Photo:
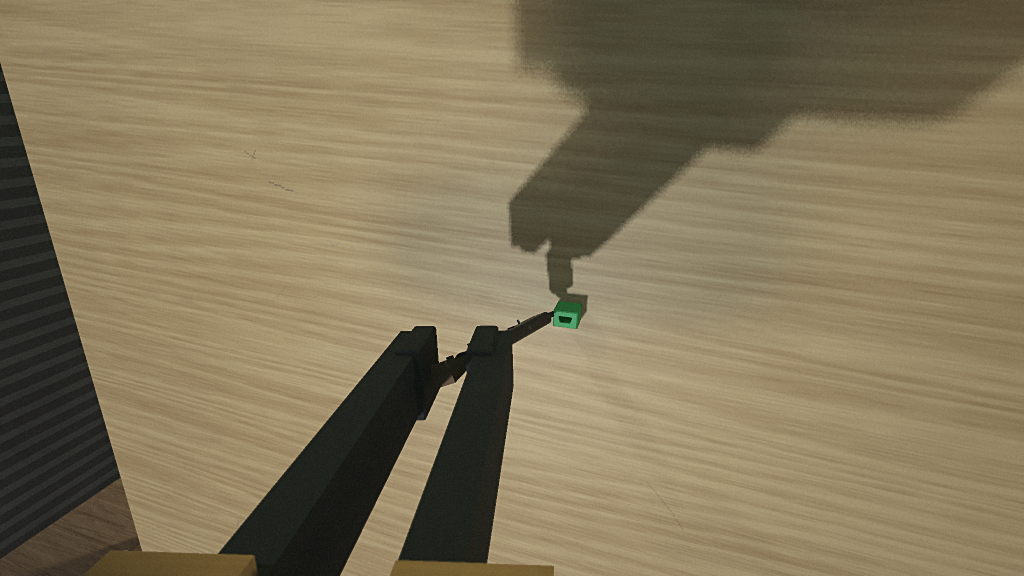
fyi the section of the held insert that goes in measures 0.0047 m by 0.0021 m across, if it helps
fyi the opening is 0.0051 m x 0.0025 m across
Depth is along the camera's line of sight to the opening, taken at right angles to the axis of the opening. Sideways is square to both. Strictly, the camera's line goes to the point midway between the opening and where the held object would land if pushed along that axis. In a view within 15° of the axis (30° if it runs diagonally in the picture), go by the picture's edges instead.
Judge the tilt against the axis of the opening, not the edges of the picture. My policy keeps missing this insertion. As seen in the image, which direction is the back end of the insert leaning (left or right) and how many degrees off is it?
Left, 17 degrees
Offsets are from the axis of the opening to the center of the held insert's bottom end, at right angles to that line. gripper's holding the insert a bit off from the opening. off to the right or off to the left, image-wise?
to the left
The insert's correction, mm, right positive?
6.0 mm
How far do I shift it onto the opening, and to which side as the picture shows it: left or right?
6.0 mm to the right
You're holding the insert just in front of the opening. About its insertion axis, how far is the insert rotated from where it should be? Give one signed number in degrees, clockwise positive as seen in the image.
-30°
